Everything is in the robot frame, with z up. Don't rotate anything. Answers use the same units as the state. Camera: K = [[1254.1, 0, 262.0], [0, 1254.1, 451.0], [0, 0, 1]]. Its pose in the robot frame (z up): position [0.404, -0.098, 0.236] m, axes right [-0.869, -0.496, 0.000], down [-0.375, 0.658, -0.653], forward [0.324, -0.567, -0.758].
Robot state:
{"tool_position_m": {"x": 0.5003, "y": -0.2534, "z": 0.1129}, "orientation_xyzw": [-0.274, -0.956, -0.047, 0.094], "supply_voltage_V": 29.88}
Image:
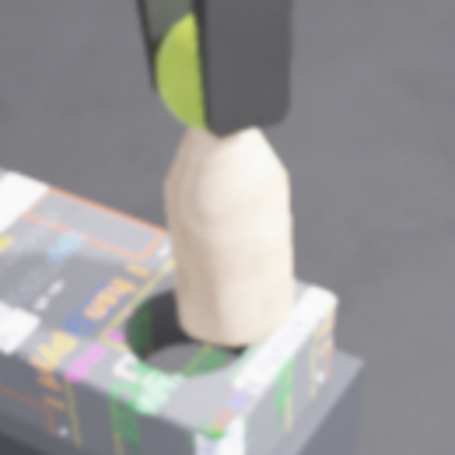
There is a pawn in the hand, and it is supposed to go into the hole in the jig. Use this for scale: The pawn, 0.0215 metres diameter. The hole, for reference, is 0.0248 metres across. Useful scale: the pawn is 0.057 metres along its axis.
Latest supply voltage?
29.88 V
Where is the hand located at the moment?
{"x": 0.5003, "y": -0.2534, "z": 0.1129}
